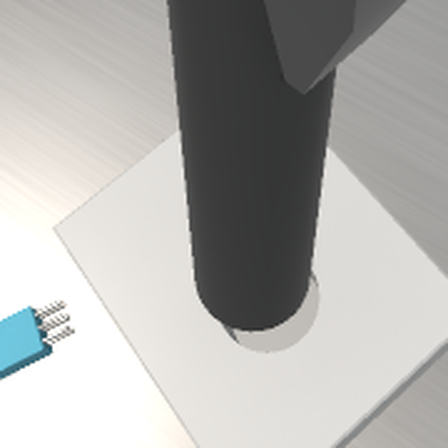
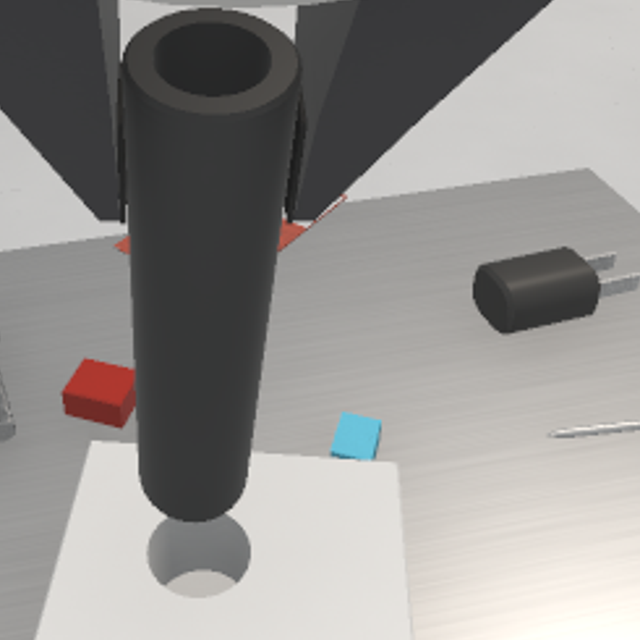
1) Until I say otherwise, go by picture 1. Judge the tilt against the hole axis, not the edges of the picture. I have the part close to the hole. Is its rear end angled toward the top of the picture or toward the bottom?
Top
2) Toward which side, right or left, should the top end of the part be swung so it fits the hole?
left
